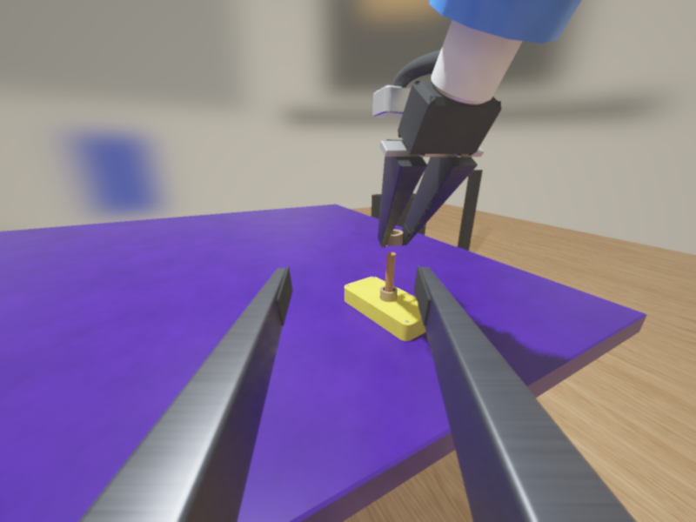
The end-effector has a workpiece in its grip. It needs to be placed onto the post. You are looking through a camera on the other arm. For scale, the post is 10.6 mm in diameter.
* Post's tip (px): (391, 253)
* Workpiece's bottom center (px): (393, 243)
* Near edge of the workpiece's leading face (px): (393, 246)
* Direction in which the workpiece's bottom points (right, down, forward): [0.09, 0.91, 0.39]
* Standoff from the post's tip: 14 mm
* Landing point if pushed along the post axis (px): (392, 254)
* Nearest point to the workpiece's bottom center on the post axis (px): (391, 242)
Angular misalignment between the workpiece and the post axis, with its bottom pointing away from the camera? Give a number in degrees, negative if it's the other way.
3
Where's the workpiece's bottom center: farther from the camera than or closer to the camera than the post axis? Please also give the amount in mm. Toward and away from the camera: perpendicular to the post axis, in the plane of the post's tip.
Hard to tell from this view: somewhere between 6 mm closer and 10 mm farther. A closer look or another angle would help.
